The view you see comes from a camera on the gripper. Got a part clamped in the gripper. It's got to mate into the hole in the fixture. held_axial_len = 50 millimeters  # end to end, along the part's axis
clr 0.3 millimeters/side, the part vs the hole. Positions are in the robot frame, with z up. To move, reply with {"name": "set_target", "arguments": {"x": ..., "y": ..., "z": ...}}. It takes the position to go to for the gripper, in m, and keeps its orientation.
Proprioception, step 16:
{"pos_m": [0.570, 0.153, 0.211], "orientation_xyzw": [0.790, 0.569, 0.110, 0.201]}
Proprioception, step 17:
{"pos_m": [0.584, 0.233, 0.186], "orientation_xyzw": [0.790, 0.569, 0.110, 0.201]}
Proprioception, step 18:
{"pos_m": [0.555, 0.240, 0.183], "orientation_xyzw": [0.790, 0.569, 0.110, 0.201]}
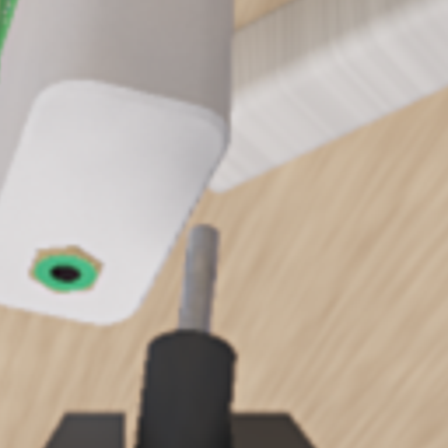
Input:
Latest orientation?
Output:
[0.790, 0.569, 0.110, 0.201]
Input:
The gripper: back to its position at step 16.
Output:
{"name": "set_target", "arguments": {"x": 0.570, "y": 0.153, "z": 0.211}}
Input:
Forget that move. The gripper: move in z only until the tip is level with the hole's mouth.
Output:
{"name": "set_target", "arguments": {"x": 0.555, "y": 0.240, "z": 0.175}}
